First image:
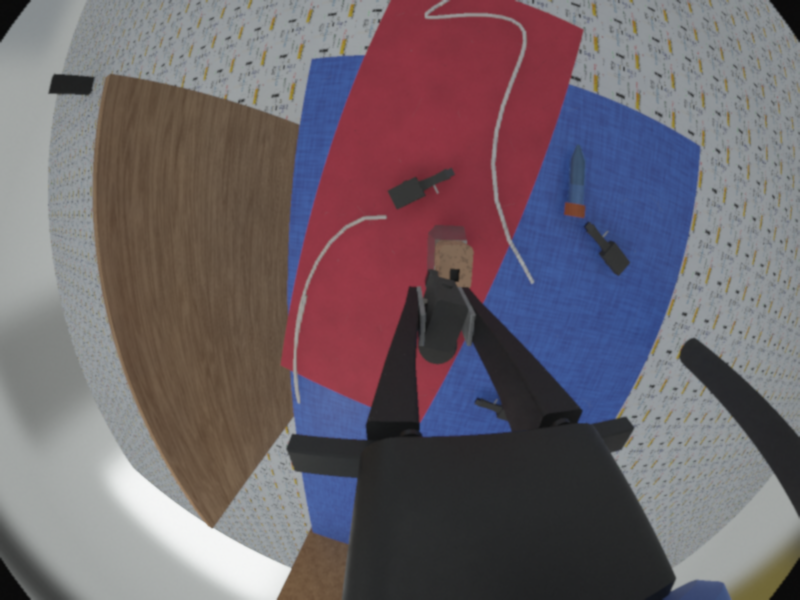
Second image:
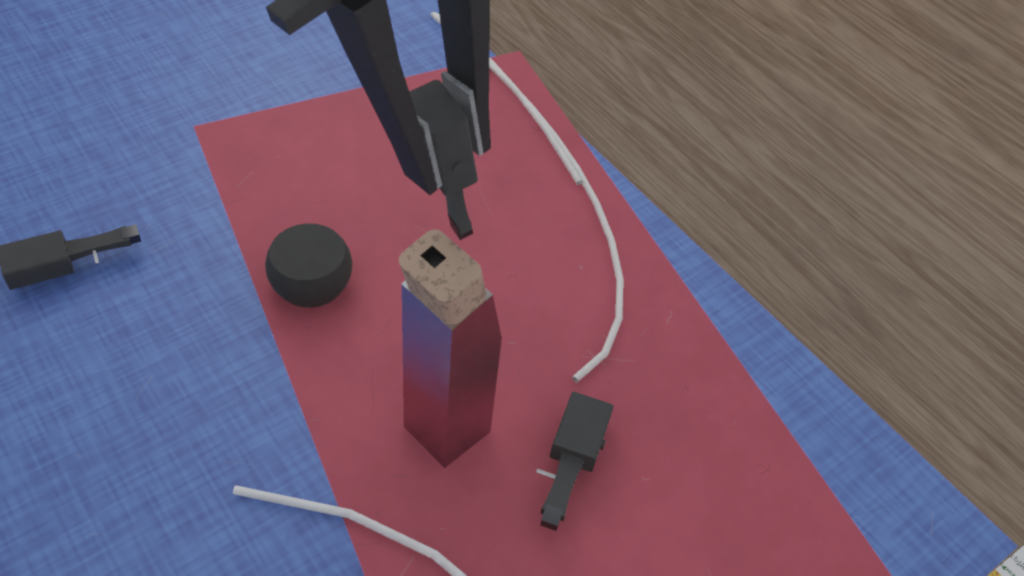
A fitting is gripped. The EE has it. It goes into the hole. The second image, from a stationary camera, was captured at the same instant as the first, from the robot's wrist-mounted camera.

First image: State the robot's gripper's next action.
Swing the fitting's tail end 2° right and 3° up in the image, pivoting on its leading end. Roll it 14° counterclockwise, as seen from its tail end. Shift the fitting 16.6 mm right. Then push it straight in.

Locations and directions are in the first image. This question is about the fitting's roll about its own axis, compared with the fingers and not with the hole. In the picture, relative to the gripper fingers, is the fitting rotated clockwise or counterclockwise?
It's rotated clockwise.
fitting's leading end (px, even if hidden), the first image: [430, 275]
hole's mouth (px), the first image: [454, 275]
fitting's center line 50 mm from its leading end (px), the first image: [439, 305]
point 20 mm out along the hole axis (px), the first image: [461, 283]
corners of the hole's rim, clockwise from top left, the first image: [449, 268], [459, 268], [459, 281], [449, 281]
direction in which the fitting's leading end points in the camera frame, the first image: [0.01, -0.38, 0.93]
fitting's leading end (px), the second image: [462, 230]
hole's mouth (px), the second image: [433, 256]
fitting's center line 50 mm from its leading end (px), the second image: [444, 151]
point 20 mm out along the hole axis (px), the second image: [425, 230]
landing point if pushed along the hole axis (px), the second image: [462, 231]
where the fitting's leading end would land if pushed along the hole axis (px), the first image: [430, 275]
